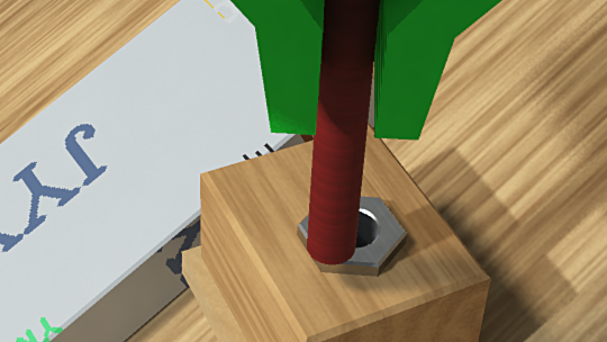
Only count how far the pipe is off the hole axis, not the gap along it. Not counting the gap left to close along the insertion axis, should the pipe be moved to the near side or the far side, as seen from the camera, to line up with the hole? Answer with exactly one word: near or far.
far
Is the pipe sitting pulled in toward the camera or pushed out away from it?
Pulled in toward the camera, 8 mm.
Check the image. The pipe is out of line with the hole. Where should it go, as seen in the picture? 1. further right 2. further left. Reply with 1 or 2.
1
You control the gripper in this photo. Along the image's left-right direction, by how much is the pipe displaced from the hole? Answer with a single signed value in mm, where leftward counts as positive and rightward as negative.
+3 mm
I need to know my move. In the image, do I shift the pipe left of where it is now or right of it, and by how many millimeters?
Right of it, 3 mm
